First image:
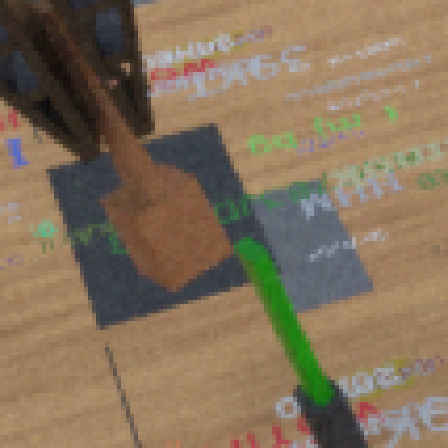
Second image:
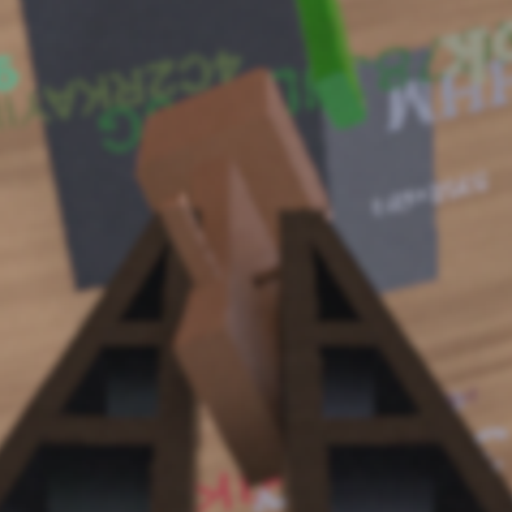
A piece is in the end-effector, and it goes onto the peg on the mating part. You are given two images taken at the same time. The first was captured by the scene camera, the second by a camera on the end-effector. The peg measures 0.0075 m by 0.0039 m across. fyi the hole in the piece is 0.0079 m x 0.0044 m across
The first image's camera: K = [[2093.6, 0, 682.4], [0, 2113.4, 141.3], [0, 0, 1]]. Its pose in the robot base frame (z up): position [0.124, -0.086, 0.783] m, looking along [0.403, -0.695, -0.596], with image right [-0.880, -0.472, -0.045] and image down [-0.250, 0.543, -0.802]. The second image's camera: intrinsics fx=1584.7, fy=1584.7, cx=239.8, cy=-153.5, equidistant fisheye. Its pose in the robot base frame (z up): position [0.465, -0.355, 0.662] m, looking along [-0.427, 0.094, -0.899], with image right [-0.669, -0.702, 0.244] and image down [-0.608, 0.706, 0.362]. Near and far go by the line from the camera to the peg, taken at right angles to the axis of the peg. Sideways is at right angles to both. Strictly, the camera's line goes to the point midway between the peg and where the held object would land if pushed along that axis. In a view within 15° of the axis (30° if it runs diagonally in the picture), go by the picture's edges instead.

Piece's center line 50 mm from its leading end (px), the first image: x=68, y=43
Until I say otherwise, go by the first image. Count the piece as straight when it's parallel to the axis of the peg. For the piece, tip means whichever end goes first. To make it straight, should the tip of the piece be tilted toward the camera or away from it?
The tip should be tilted 20° away from the camera.
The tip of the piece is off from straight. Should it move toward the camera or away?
away
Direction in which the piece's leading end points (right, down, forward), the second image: [0.00, -0.13, 0.99]
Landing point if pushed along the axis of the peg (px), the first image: x=197, y=282
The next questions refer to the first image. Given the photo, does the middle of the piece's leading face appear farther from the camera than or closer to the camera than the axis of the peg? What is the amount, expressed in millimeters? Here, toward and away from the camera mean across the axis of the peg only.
Closer, 2 mm
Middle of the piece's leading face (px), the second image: x=238, y=163
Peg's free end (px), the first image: x=250, y=249
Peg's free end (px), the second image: x=340, y=101
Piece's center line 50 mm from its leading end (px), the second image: x=237, y=363
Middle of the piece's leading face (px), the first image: x=186, y=262
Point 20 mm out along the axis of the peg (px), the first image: x=217, y=179
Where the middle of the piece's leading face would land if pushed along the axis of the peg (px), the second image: x=234, y=131
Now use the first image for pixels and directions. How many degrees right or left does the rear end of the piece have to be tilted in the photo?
2° right.
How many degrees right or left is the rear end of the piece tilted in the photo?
2° left.
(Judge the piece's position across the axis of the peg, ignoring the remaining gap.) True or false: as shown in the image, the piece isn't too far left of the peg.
False
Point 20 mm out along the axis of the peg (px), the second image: x=366, y=215
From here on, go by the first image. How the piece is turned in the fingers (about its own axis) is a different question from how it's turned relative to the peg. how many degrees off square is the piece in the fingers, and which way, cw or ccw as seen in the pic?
24° ccw
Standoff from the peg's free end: 6 mm
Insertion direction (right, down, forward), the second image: [-0.08, -0.44, 0.89]
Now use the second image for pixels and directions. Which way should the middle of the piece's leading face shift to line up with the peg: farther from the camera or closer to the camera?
Closer
